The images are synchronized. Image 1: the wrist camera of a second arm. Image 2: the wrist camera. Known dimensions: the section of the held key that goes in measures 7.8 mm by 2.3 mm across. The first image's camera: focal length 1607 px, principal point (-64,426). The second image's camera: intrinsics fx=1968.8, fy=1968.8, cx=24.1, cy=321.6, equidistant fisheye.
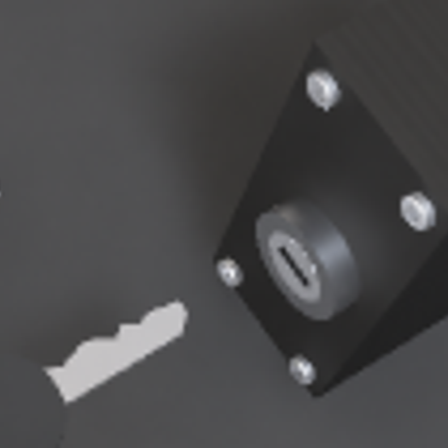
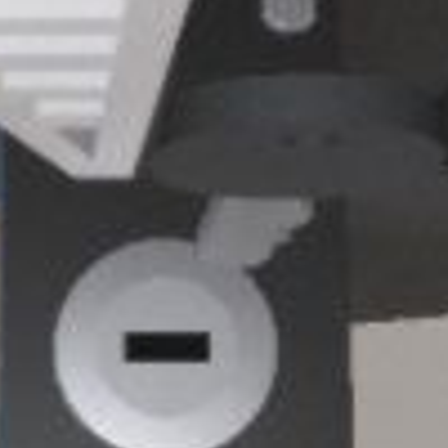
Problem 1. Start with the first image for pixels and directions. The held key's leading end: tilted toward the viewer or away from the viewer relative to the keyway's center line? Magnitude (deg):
0°

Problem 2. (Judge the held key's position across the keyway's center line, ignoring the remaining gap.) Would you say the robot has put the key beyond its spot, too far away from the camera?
Yes

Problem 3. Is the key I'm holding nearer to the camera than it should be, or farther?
It's farther than it should be.
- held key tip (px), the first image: (182,309)
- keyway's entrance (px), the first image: (294,267)
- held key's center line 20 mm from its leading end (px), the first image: (87,366)
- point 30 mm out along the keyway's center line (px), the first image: (152,353)
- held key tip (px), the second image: (239,254)
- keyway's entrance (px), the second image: (166,347)
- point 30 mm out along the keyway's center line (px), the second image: (192,286)
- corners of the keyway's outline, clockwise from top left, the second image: (122,332), (210,332), (210,362), (122,362)
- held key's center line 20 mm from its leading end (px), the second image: (266,199)
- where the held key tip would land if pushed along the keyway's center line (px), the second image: (218,295)
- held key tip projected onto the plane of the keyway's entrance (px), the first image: (270,255)
